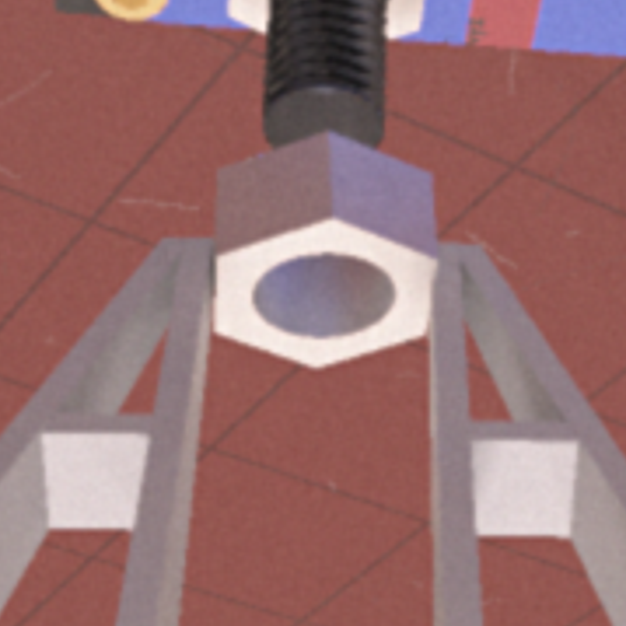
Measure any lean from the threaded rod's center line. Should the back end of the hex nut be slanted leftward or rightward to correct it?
It should be slanted leftward.
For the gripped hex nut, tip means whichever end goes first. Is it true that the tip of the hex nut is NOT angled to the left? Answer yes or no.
no
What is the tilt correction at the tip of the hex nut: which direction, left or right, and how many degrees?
Right, 3°
